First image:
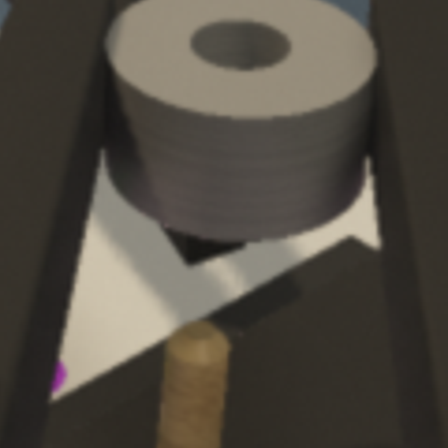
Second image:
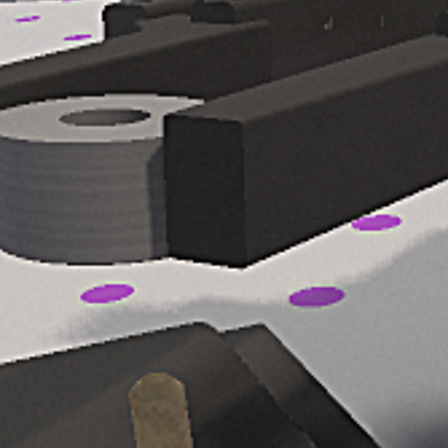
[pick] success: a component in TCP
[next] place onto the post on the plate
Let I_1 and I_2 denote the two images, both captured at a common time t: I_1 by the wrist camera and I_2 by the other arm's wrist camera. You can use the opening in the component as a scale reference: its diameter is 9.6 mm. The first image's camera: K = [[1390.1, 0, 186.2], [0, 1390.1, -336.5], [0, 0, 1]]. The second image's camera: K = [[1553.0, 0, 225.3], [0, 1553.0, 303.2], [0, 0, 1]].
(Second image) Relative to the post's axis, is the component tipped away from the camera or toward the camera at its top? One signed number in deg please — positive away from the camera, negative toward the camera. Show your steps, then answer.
Bottom at [111, 232]
10 mm back along its center line: [106, 139]
If it were straight, that would be at [97, 141]
The difference has a component of 0.8 px away from the camera
At about 2.29 px/mm, that's 0.8 / 2.29 = 0.3 mm
Its top leans asin(0.3 / 10) = 2° that way, so its bottom points toward the camera
=> 2
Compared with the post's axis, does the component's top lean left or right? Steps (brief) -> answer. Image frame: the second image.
Bottom at [111, 232]
10 mm back along its center line: [106, 139]
If it were straight, that would be at [97, 141]
The difference has a component of 8.9 px right
At about 9.65 px/mm, that's 8.9 / 9.65 = 0.9 mm
Its top leans asin(0.9 / 10) = 5° that way, so its bottom points left
=> right
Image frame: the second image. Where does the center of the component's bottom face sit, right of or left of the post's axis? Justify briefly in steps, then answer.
Bottom at [111, 232], post at [154, 378]
Gap along the axis ≈ 17.2 mm
Pushed straight on, it lands at [133, 380]
Its miss has a component of 21.3 px left
Scale that way ≈ 9.12 px/mm
Offset = 21.3 / 9.12 = 2.3 mm
=> left
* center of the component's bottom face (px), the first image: [235, 161]
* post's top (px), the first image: [199, 330]
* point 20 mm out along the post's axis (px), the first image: [217, 138]
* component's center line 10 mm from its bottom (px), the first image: [239, 67]
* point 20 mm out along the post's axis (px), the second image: [129, 204]
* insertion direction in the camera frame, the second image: [0.12, 0.93, 0.35]
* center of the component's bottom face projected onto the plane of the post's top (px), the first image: [219, 324]
